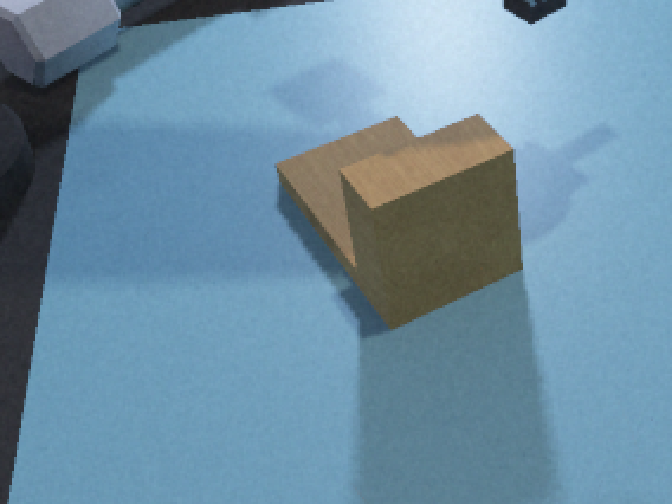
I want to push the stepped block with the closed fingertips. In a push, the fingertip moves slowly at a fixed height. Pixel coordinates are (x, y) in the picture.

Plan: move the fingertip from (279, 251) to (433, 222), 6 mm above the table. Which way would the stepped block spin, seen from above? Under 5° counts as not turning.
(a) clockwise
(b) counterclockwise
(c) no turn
a
